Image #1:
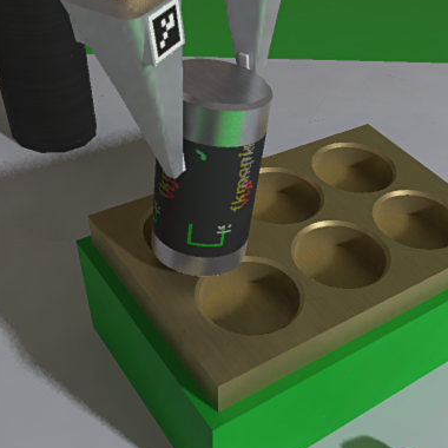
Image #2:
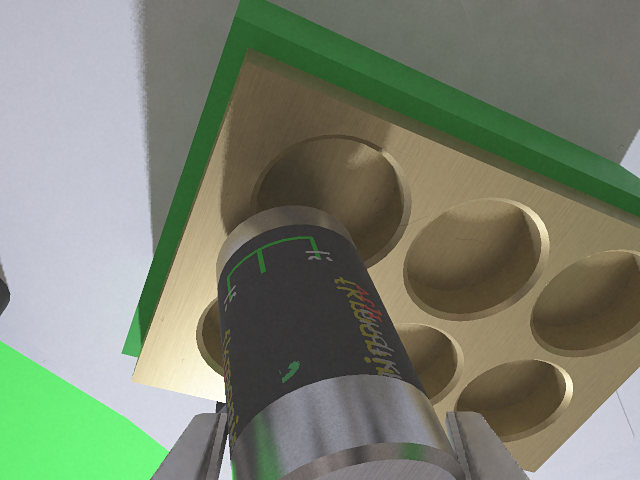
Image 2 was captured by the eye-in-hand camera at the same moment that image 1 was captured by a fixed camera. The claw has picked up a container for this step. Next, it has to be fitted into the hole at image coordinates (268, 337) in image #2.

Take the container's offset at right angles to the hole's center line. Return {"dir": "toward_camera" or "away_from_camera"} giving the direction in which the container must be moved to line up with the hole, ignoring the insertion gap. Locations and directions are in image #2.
{"dir": "away_from_camera"}
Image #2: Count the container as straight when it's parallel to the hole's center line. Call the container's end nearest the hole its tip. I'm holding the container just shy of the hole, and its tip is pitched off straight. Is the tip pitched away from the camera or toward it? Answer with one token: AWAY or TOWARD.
TOWARD
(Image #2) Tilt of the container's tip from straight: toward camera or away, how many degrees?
Toward, 2°
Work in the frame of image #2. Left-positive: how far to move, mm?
7.3 mm
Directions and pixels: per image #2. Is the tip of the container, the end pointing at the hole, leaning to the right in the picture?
No
